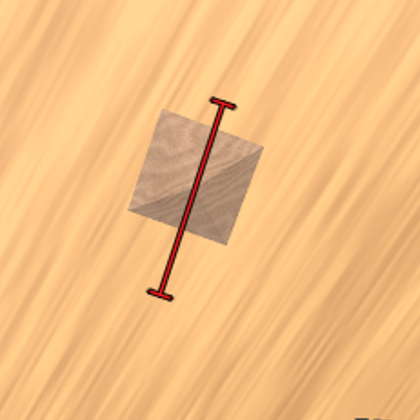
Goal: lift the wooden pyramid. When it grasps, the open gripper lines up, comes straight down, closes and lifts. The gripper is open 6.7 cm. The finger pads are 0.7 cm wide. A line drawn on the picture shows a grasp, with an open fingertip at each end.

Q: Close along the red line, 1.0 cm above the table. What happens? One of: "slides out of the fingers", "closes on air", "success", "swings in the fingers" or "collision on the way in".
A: slides out of the fingers
